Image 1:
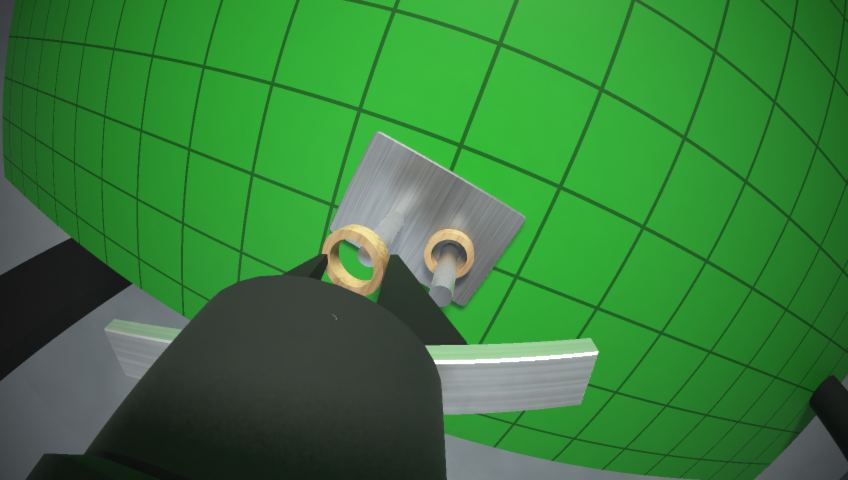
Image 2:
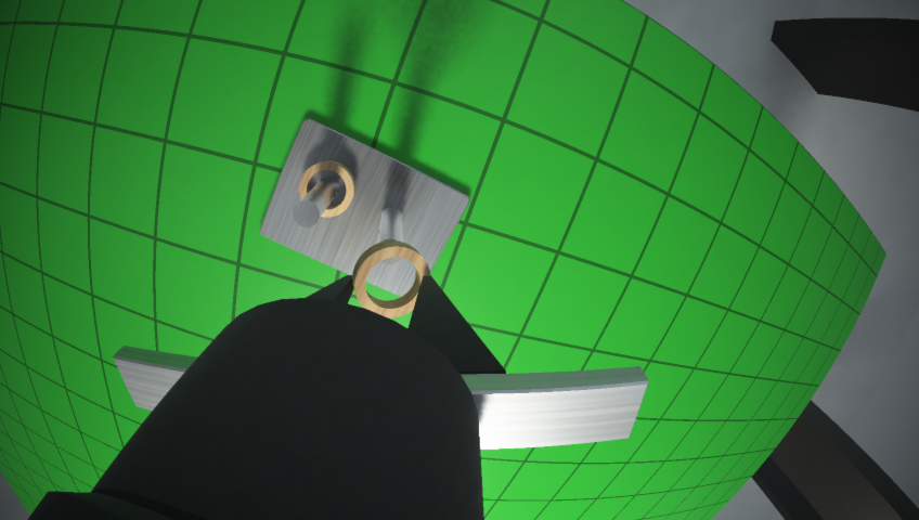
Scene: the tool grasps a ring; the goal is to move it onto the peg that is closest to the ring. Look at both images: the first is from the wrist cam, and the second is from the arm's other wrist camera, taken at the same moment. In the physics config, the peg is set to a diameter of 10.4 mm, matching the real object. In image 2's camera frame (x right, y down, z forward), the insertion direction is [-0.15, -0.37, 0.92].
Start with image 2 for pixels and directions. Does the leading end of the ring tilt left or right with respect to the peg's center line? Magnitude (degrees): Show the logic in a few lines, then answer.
Leading end at (389, 276)
10 mm back along its center line: (395, 288)
If it were straight, that would be at (389, 288)
The difference has a component of 6.7 px right
At about 3.02 px/mm, that's 6.7 / 3.02 = 2.2 mm
Its tail end leans asin(2.2 / 10) = 13° that way, so its leading end points left
Final answer: left, 13°
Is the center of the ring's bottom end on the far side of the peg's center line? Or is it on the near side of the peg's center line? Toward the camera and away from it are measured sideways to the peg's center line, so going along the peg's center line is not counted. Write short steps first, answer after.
Image 2: leading end at (389, 276), peg at (389, 251)
Image 1: leading end at (359, 257), peg at (369, 255)
Let g be the gap along the axis, d the offset away from image 2's camera, and s the offset to the right in image 2
s ≈ 0.4 mm
In image 2 it looks 8.6 mm out along the axis: 0.35 g + 0.94 d = 8.6
In image 1 it looks 2.6 mm out along the axis: 0.48 g - 0.76 d + 0.43 s = 2.6
Solving: g = 12.3 mm, d = 4.6 mm
Final answer: far side
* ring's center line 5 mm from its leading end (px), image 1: (352, 262)
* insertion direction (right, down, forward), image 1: [0.15, -0.35, 0.92]
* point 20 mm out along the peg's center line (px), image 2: (388, 273)
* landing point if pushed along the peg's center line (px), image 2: (390, 263)
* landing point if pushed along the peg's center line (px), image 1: (368, 245)
